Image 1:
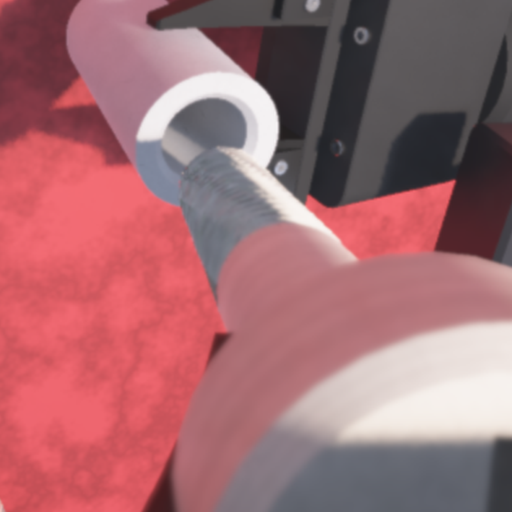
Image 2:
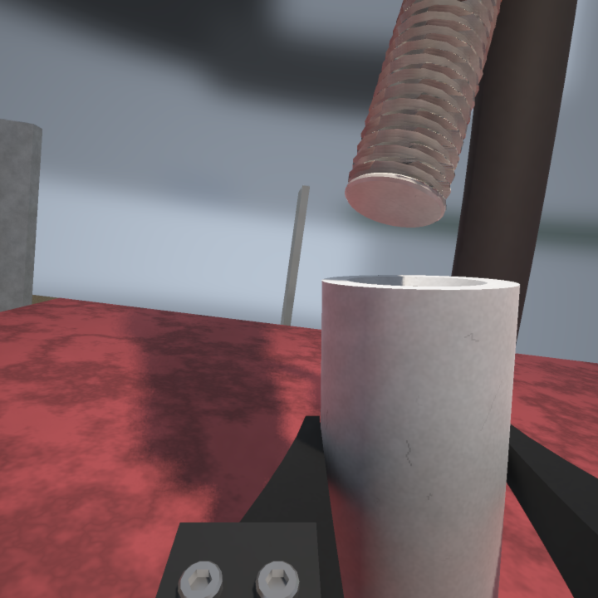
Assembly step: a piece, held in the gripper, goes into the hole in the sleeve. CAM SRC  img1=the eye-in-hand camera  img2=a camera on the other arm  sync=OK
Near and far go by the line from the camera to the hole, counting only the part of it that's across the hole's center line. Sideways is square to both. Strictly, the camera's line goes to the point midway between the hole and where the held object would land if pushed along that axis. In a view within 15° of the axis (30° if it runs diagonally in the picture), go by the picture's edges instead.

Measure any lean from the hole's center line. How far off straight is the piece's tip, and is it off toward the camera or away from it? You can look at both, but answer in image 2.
20°, toward the camera

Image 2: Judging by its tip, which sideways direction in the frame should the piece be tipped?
Right

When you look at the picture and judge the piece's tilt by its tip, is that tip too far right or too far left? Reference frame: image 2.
The tip is too far left.

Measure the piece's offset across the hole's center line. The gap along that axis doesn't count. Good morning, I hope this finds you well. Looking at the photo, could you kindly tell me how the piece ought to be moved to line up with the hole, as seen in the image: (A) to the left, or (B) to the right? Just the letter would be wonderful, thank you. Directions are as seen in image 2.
B
